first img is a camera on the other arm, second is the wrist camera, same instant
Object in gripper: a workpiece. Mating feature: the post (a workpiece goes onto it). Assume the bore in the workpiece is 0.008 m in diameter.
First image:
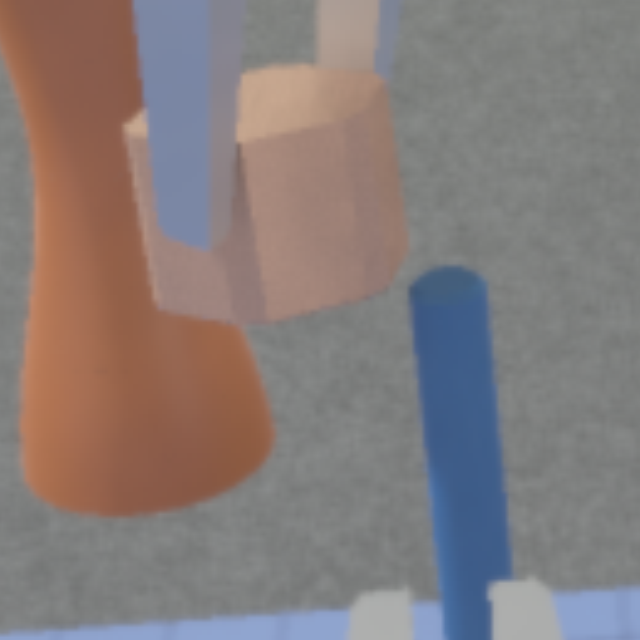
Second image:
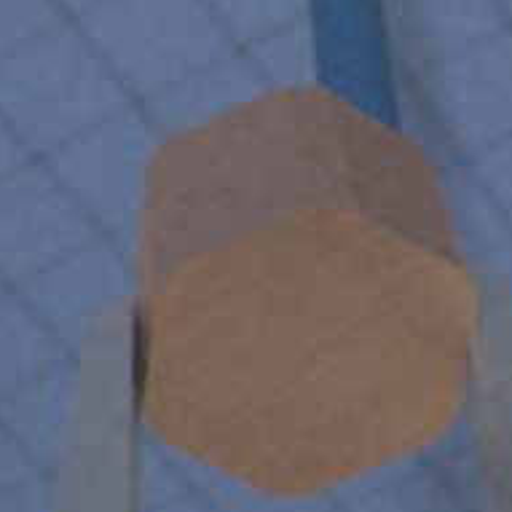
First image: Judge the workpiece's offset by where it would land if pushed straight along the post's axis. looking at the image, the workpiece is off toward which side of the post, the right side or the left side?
the left side

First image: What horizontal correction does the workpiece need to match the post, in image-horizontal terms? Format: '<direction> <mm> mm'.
right 15.7 mm

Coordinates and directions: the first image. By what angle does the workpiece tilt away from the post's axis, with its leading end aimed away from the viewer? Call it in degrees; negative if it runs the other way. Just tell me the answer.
-6

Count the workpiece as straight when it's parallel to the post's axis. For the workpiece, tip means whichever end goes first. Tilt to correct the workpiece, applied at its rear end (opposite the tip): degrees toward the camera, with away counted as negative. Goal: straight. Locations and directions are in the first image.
6°

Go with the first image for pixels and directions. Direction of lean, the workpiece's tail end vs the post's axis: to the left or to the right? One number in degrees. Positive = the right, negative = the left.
-2
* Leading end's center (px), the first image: (284, 277)
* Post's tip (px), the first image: (446, 280)
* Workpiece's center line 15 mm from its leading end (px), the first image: (260, 131)
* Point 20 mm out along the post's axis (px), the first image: (428, 91)
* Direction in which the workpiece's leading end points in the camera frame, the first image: [0.11, 0.95, 0.30]
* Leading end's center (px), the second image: (284, 222)
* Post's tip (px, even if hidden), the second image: (385, 328)
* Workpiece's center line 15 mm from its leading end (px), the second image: (306, 333)
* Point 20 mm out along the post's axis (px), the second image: (407, 505)
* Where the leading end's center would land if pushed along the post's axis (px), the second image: (283, 208)
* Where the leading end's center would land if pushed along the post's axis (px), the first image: (286, 293)

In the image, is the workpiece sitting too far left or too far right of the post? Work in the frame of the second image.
Left
